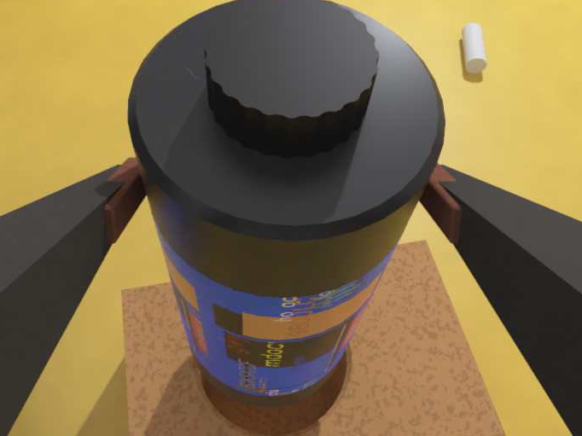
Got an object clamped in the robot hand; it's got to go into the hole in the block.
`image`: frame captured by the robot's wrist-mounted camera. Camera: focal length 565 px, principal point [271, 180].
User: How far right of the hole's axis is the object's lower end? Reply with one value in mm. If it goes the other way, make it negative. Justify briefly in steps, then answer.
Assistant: Bottom at [267, 325], hole at [272, 353]
Gap along the axis ≈ 24.3 mm
Pushed straight in, it lands at [264, 345]
Its miss has a component of 8.7 px left
Scale that way ≈ 2.22 px/mm
Offset = 8.7 / 2.22 = 3.9 mm
=> -3.9
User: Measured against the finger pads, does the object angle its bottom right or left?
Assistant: left
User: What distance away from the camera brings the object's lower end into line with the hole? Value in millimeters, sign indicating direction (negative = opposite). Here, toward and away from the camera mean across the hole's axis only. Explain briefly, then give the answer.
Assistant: Bottom at [267, 325], hole at [272, 353]
Gap along the axis ≈ 24.3 mm
Pushed straight in, it lands at [264, 345]
Its miss has a component of 7.1 px farther from the camera
Scale that way ≈ 2.19 px/mm
Offset = 7.1 / 2.19 = 3.2 mm
=> -3.2
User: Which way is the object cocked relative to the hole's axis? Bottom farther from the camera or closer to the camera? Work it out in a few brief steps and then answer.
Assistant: If it were straight, the object would be seen about 21° from end-on
It's seen about 19° from end-on
Its upper end leans 21 - 19 = 2° closer to the camera, so its bottom points farther from the camera
=> farther
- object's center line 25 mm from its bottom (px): [269, 304]
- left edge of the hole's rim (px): [198, 343]
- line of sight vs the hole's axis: 18 deg
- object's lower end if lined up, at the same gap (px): [275, 334]
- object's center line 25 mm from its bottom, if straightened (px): [269, 301]
